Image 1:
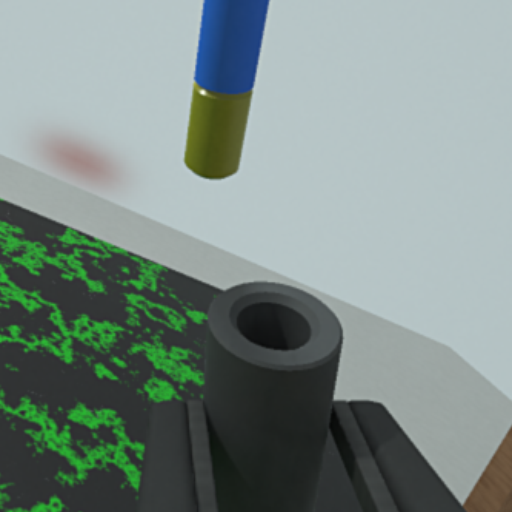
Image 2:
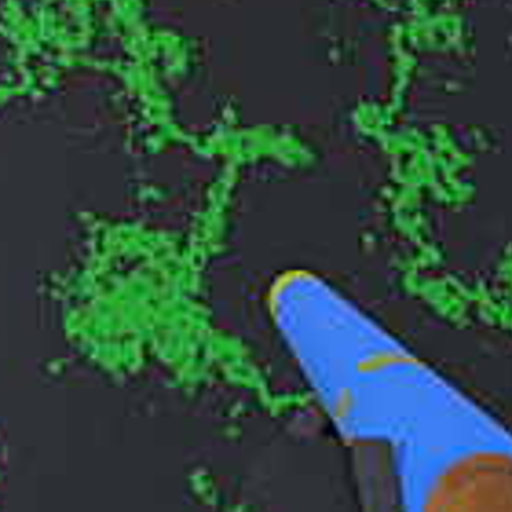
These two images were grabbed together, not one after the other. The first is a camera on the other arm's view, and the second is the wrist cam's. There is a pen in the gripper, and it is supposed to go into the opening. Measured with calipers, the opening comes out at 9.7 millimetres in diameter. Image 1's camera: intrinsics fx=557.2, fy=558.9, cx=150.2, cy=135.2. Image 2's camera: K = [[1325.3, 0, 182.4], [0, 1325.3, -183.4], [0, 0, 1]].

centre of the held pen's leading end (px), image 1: (210, 167)
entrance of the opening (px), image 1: (274, 319)
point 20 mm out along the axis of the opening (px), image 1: (289, 180)
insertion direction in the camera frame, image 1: [-0.02, 0.94, 0.35]
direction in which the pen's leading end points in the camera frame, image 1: [-0.08, 0.87, 0.49]
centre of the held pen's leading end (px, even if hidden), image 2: (297, 301)
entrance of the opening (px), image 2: (351, 447)
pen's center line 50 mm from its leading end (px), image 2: (333, 342)
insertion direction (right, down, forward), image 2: [0.07, 0.40, 0.91]
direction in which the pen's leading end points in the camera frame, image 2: [0.00, 0.26, 0.97]
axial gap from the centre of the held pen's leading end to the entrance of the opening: 0.013 m
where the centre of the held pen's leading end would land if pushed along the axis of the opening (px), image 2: (297, 307)
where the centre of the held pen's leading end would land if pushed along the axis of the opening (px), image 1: (206, 239)

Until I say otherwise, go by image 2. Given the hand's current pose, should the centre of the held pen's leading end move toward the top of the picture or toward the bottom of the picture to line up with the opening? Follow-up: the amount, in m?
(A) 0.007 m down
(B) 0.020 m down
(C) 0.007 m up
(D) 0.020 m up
B

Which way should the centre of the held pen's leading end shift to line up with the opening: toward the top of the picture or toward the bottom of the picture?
down

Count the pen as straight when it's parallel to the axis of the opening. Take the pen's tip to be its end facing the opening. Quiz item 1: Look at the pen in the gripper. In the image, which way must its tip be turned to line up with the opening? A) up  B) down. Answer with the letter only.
B

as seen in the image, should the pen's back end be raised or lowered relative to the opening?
it should be raised.

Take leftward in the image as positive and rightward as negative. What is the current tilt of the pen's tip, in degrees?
4°

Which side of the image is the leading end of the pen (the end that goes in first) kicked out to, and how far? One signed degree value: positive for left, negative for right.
4°

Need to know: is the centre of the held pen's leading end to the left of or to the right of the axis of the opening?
left

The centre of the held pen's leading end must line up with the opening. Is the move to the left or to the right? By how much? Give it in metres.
right, 0.007 m

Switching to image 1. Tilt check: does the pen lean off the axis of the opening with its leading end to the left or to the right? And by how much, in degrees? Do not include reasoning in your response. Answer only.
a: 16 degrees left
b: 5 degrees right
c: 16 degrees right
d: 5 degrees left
d
